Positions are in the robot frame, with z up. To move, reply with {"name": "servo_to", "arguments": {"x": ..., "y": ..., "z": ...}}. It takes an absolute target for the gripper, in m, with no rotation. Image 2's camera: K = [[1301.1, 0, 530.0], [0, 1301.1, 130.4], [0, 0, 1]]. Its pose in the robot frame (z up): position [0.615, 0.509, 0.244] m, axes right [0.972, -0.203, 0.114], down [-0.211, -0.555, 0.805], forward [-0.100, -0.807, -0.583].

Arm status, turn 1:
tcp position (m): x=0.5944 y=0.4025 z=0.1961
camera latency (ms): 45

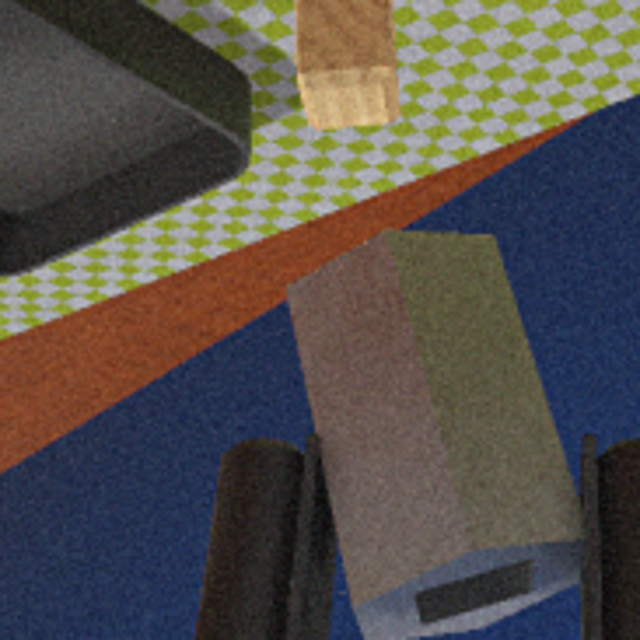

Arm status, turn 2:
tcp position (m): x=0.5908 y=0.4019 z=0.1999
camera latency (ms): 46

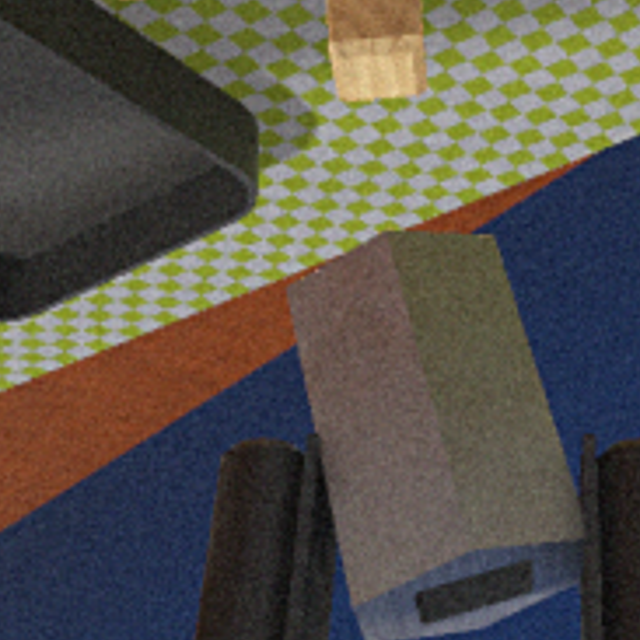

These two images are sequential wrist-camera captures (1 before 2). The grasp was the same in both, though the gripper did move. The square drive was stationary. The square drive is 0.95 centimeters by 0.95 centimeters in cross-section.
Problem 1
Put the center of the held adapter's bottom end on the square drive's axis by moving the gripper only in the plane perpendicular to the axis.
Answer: {"name": "servo_to", "arguments": {"x": 0.5915, "y": 0.4056, "z": 0.1999}}
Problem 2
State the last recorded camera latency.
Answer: 46 ms
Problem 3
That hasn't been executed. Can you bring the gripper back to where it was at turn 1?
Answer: {"name": "servo_to", "arguments": {"x": 0.5944, "y": 0.4025, "z": 0.1961}}
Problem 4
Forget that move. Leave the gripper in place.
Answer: {"name": "servo_to", "arguments": {"x": 0.5908, "y": 0.4019, "z": 0.1999}}
